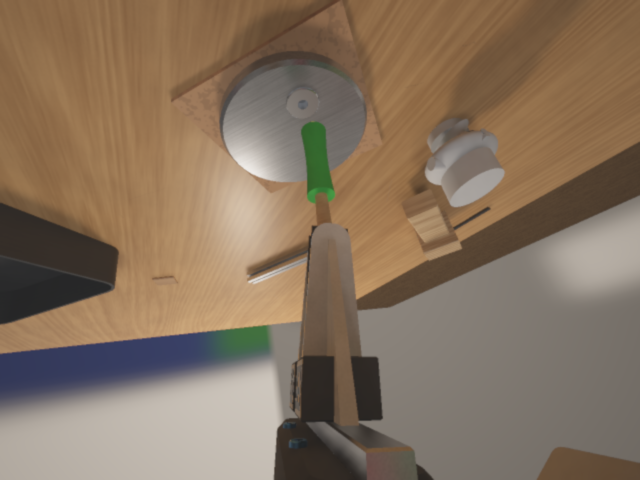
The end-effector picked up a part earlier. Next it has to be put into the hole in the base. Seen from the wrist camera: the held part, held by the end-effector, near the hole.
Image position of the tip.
(312, 124)
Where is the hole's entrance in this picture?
(302, 104)
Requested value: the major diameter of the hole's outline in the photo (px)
11
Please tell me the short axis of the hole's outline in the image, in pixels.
9
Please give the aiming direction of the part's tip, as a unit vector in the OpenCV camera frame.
[-0.11, -0.90, 0.41]
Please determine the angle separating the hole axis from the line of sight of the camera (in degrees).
38
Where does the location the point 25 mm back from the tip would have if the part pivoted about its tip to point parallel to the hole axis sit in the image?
(321, 158)
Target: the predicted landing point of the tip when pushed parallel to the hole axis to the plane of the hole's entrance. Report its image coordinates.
(306, 102)
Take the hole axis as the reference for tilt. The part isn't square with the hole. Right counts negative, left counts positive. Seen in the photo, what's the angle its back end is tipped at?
6°
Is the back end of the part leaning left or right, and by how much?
Left, 6°
